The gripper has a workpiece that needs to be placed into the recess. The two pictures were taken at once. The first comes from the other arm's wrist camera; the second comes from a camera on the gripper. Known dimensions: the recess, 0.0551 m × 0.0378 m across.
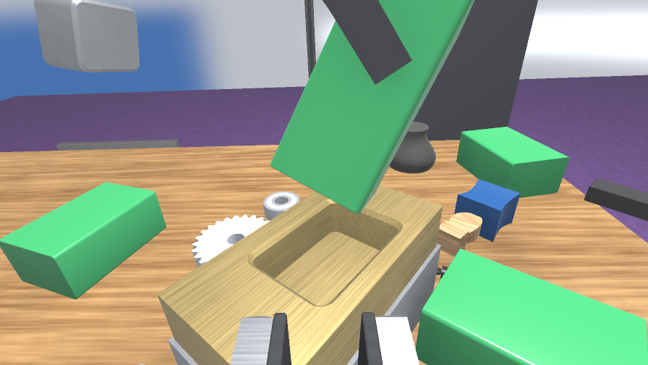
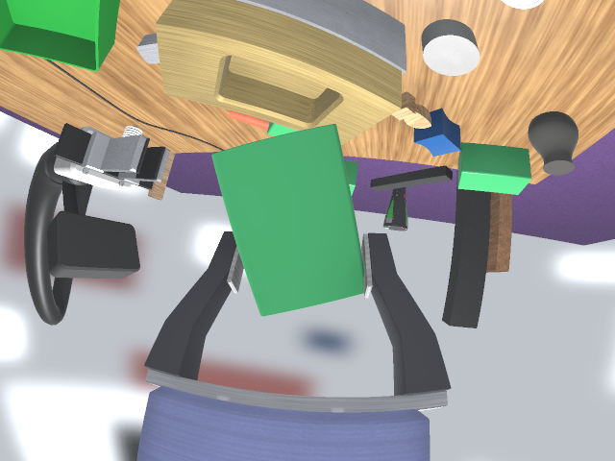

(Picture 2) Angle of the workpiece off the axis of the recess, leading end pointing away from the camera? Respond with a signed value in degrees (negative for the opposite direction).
-18
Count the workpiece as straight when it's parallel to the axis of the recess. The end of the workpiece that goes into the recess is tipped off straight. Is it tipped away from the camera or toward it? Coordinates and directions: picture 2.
toward
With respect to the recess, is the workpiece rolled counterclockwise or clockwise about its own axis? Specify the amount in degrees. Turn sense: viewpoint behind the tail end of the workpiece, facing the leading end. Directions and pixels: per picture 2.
counterclockwise, 20 degrees
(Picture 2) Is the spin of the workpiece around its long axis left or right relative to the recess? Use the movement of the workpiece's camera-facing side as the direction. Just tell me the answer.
left
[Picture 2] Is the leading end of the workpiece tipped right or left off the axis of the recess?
left
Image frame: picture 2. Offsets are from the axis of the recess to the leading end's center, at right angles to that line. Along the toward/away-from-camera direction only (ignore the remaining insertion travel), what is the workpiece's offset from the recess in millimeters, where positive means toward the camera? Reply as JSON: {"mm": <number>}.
{"mm": 1.9}
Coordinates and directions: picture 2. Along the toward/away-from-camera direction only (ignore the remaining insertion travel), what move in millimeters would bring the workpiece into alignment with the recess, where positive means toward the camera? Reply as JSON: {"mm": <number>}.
{"mm": -1.9}
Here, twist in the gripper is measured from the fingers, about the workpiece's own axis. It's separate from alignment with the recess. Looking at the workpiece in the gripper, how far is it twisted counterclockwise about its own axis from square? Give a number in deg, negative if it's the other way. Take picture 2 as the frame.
-9
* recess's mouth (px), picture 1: (329, 240)
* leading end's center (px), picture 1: (329, 181)
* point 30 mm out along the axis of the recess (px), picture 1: (326, 177)
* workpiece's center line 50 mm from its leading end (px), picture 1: (389, 62)
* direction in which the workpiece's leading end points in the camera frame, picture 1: [-0.43, 0.88, 0.19]
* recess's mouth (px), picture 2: (274, 95)
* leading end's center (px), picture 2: (274, 140)
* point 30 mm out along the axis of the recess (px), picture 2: (259, 149)
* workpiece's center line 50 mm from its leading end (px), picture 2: (299, 243)
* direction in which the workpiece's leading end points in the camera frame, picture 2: [-0.22, -0.94, -0.27]
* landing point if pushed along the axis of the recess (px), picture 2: (285, 96)
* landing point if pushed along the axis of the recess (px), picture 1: (331, 231)
